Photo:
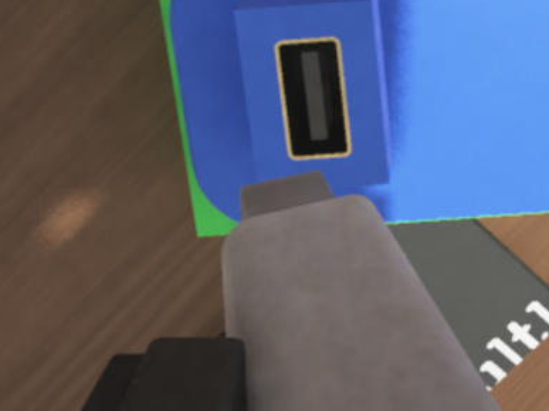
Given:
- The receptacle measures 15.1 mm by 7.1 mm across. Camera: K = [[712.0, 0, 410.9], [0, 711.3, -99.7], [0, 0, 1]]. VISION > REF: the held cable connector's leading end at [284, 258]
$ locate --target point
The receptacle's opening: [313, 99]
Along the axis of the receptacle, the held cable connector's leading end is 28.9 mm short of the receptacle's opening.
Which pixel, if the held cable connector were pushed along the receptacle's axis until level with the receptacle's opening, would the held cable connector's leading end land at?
[325, 94]

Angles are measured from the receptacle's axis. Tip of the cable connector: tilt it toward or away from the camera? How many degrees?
Toward, 10°

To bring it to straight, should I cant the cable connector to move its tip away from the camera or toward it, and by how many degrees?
Tip toward the camera, 10°

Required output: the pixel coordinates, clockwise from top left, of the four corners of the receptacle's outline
[277, 44], [336, 39], [348, 152], [292, 156]

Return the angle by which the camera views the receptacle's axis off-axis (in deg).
29°

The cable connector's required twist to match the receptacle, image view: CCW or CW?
CCW

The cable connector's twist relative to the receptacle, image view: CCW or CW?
CW

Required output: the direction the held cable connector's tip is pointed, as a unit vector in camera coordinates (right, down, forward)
[-0.37, -0.13, 0.92]

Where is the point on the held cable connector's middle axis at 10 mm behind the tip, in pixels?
[314, 343]

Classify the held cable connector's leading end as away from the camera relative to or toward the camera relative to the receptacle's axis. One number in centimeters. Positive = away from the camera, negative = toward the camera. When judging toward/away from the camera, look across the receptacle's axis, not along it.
-0.1

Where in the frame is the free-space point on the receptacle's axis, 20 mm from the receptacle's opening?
[285, 200]

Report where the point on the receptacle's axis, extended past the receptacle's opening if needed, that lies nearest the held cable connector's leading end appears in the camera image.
[266, 266]
